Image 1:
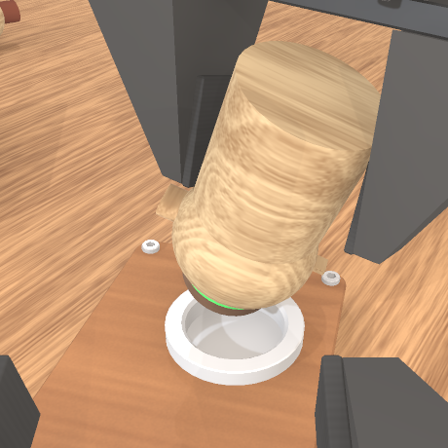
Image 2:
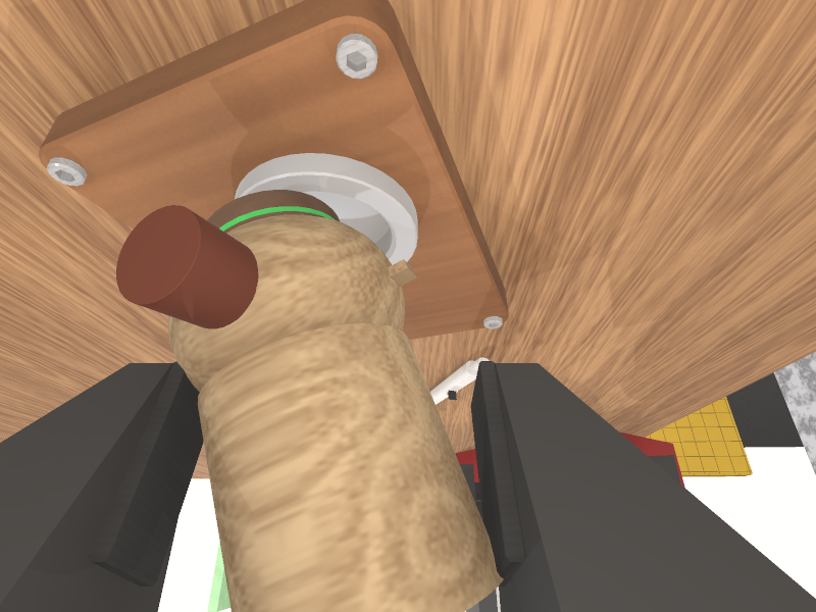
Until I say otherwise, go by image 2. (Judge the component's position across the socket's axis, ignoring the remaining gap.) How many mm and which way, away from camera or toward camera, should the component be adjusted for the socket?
5.3 mm away from the camera.
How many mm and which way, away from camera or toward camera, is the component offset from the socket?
5.3 mm toward the camera.
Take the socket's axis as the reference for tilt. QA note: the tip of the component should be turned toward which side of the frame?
Right
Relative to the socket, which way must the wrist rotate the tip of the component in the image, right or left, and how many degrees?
Right, 20 degrees
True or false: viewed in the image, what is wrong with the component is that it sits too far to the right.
False
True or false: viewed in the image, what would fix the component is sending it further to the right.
True
